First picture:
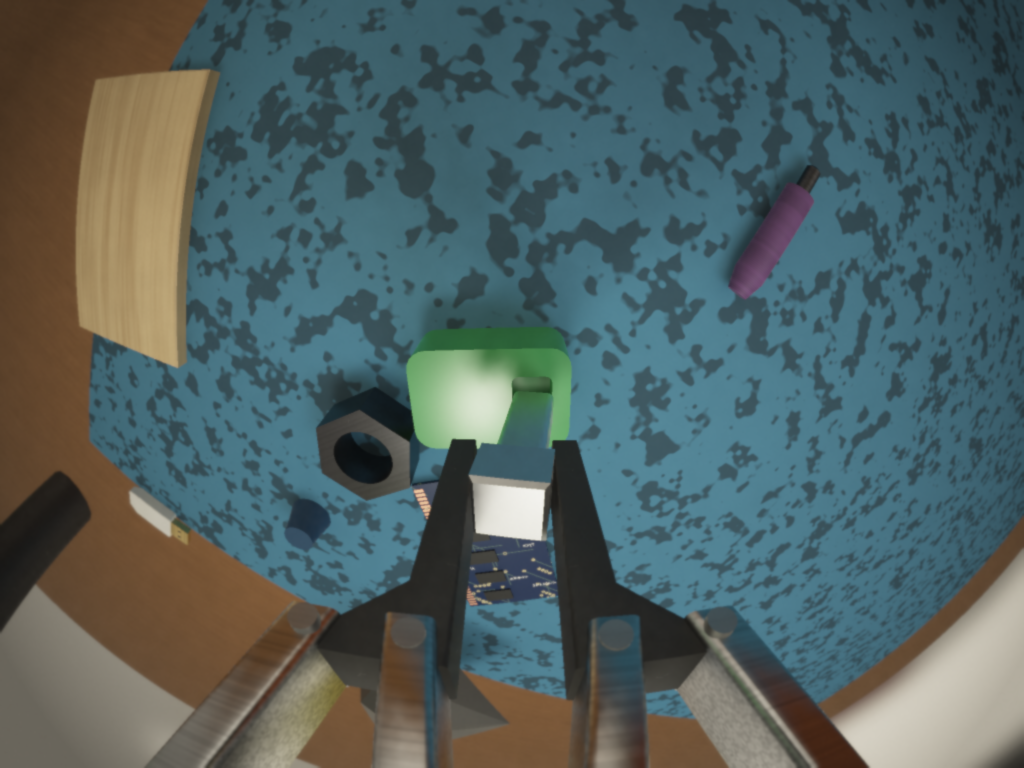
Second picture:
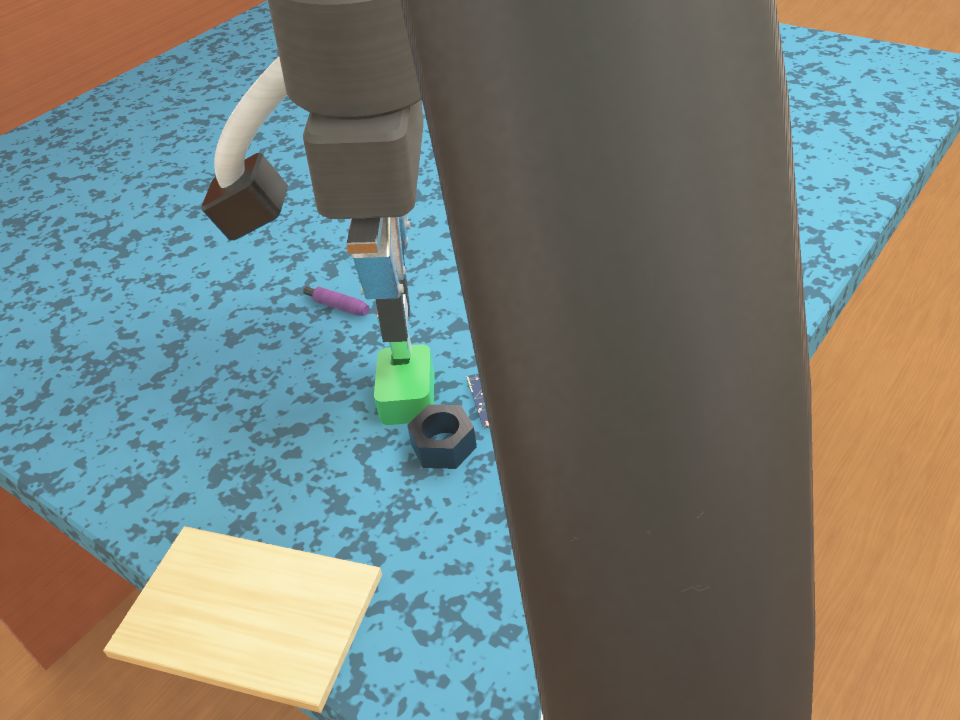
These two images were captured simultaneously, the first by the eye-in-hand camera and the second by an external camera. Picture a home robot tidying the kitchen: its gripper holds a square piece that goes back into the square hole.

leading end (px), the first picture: (533, 409)
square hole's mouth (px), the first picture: (532, 395)
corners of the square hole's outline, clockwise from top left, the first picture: (511, 377), (552, 376), (551, 412), (512, 413)
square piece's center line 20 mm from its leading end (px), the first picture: (523, 451)
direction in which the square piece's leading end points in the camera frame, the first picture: [0.15, -0.41, 0.90]
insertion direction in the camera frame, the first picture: [0.01, -0.41, 0.91]
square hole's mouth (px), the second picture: (400, 358)
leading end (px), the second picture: (402, 351)
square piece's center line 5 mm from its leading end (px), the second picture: (400, 346)
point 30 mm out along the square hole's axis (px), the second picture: (392, 319)
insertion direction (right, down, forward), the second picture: [0.09, 0.73, 0.68]
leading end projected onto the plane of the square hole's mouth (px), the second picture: (403, 358)
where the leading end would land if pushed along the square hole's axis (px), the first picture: (532, 401)
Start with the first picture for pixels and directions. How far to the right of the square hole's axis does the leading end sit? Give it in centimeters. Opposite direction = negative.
0.0
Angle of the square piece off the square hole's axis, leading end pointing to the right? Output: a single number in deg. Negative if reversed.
+8.4
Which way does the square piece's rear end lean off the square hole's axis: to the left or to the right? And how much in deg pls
left, 8.4°
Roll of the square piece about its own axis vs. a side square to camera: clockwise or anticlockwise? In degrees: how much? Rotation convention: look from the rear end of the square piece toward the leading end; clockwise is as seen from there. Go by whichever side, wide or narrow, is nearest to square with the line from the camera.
anticlockwise, 10.0°
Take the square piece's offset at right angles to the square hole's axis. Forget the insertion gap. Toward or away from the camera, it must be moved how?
Toward the camera
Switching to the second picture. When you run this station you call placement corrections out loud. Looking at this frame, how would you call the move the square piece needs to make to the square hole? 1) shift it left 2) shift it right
1
